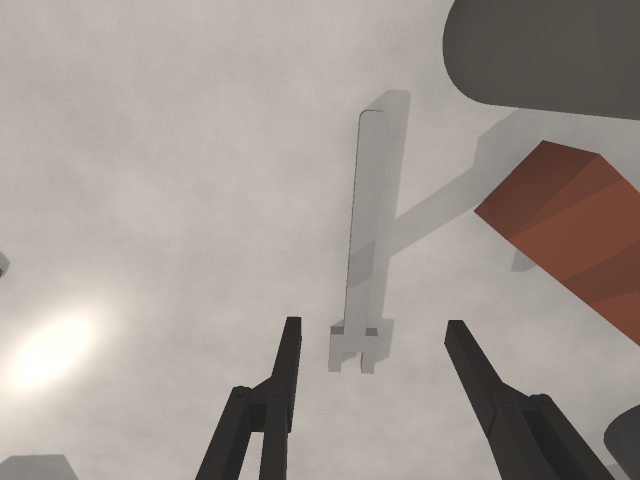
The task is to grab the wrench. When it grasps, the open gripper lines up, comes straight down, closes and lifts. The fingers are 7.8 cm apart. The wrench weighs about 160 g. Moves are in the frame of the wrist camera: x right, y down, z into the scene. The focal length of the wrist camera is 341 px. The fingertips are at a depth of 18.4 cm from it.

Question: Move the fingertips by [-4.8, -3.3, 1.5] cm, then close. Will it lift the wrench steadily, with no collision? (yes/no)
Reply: no
